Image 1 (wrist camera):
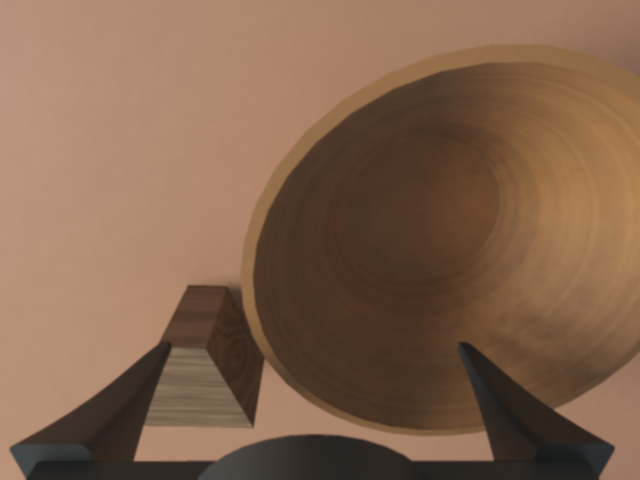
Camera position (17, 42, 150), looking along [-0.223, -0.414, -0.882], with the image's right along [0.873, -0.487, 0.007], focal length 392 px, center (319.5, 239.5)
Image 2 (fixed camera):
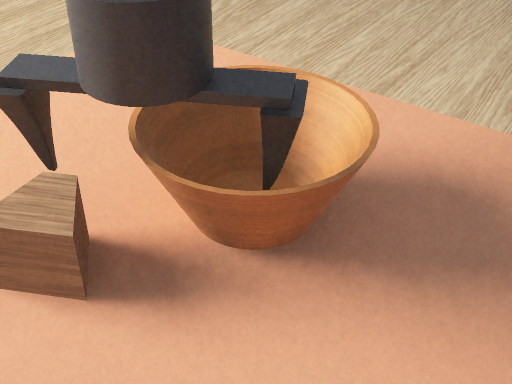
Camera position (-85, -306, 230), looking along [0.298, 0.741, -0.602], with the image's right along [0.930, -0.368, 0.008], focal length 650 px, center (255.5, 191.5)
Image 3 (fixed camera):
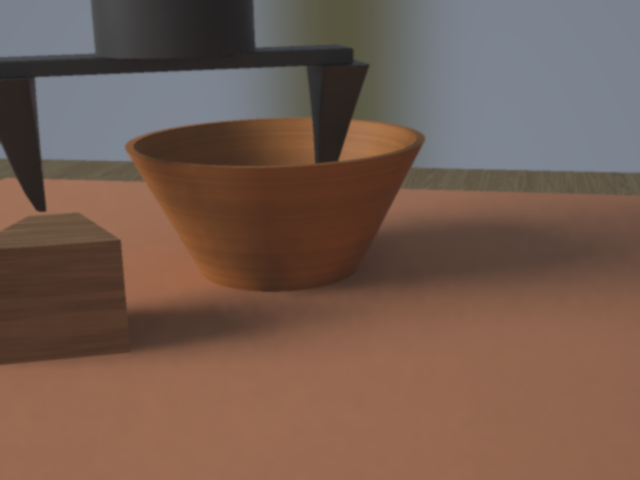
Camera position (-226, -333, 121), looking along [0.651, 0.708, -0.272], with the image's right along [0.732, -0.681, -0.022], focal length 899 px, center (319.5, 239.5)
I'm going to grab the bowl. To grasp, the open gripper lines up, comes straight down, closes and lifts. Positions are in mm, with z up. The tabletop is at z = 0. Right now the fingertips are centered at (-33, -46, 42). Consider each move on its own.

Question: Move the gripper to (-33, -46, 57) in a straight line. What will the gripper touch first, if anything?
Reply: Nothing

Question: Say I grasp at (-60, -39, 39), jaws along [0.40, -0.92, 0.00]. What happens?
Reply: The fingers miss it, and close on air.

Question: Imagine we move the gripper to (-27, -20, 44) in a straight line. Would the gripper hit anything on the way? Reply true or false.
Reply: false
